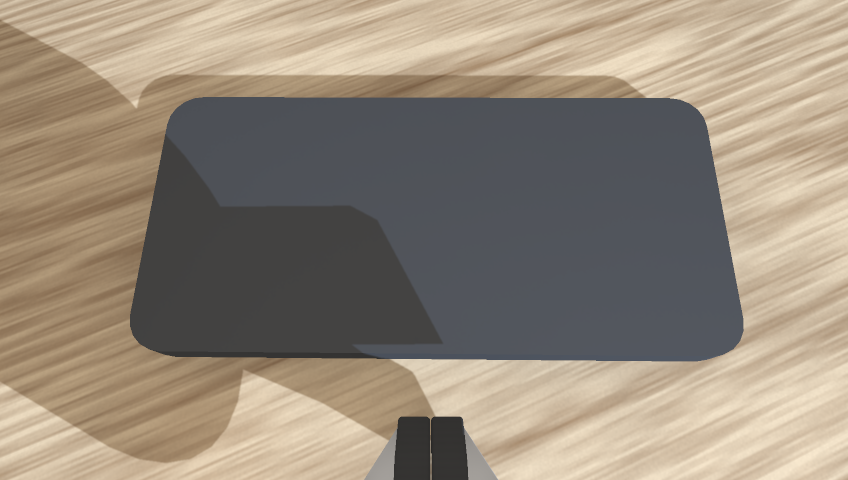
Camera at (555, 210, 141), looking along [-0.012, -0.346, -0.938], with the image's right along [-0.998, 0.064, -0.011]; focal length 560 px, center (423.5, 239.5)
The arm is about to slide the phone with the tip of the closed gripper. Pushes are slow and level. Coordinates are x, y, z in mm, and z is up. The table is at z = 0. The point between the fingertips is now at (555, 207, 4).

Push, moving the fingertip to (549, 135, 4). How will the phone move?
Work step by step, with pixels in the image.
The push goes from (430, 434) to (434, 155).
In the image, it goes mostly up.
The center of mass is at (434, 221).
The push's line passes through the center of mass.
Pushing up, through the center of mass, slides it with almost no turn.
Answer: It slides along with almost no turn.

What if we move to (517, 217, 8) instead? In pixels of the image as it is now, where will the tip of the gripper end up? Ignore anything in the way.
(604, 468)
